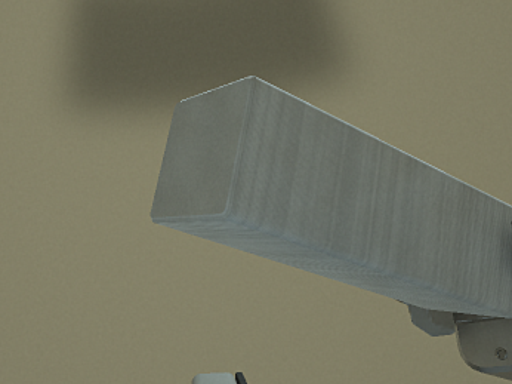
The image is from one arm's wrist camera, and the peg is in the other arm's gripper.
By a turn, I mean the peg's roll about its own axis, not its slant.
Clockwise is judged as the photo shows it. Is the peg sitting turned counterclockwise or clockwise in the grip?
Clockwise
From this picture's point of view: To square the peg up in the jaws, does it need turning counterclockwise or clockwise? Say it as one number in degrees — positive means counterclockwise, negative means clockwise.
15.8
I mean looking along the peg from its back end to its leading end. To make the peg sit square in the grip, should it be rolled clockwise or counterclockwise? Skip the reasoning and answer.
Clockwise
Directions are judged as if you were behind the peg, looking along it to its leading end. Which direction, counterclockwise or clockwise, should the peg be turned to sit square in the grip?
Clockwise
